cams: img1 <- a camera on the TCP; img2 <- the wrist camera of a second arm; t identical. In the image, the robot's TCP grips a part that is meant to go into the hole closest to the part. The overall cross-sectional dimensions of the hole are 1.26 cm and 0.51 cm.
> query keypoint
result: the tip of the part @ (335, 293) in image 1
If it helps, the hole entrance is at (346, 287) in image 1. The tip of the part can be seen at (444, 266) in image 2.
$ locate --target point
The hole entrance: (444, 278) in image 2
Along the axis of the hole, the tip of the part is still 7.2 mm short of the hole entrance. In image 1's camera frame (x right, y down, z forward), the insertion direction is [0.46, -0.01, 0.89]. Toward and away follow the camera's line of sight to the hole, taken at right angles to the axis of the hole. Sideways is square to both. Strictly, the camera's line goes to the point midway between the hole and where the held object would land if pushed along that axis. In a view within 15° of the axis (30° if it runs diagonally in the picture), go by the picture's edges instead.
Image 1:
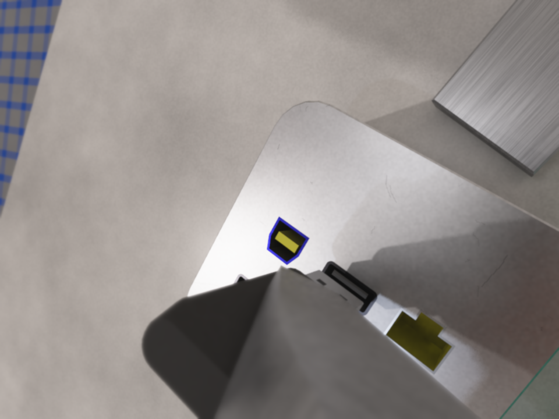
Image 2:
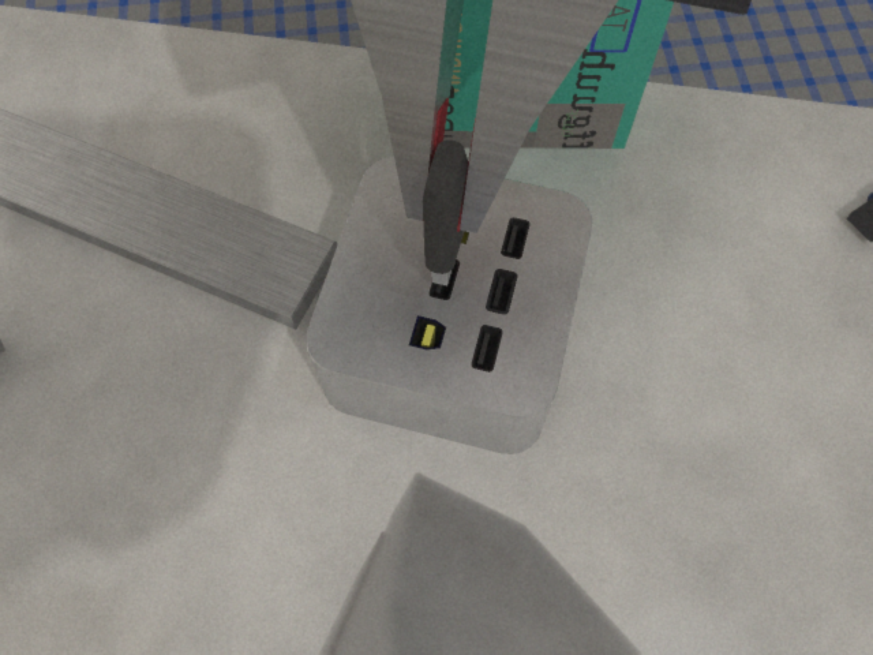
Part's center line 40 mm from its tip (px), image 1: (231, 349)
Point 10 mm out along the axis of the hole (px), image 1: (331, 295)
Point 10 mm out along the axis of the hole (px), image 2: (444, 261)
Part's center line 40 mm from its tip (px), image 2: (445, 187)
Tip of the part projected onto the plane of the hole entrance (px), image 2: (444, 278)
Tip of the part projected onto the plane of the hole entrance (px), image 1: (346, 288)
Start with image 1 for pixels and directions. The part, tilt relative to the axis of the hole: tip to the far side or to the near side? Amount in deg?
Near side, 0.1°
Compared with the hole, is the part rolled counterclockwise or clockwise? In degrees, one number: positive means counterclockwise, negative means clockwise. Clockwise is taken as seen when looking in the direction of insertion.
0.0
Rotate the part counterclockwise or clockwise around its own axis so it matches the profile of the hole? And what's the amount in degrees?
0.0°
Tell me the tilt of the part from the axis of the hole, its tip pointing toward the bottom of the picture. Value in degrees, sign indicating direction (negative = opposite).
0.1
